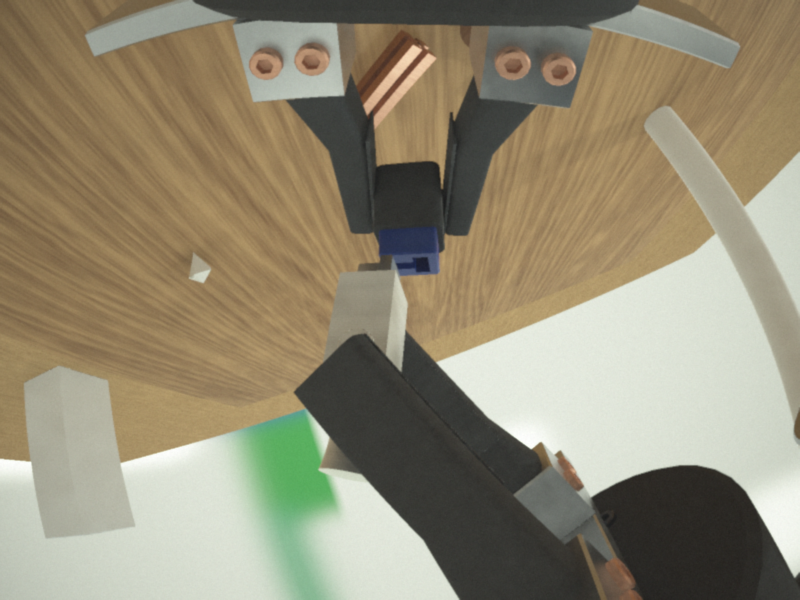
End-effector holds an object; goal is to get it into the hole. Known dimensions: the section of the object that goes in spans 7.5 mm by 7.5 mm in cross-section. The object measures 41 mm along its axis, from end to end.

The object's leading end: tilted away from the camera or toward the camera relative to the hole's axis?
Away
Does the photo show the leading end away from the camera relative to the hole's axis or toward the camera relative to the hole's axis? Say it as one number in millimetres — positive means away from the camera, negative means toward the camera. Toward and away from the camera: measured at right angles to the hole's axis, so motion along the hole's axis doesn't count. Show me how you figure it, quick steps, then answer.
Leading end at [378, 266], hole at [410, 265]
Gap along the axis ≈ 5.1 mm
Pushed straight in, it lands at [379, 243]
Its miss has a component of 21.6 px toward the camera
Scale that way ≈ 1.94 px/mm
Offset = 21.6 / 1.94 = 11.1 mm
Final answer: -11.1
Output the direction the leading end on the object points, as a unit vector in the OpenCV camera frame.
[0.09, -0.86, 0.51]
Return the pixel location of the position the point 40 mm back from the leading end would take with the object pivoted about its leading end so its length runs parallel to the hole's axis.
[375, 473]
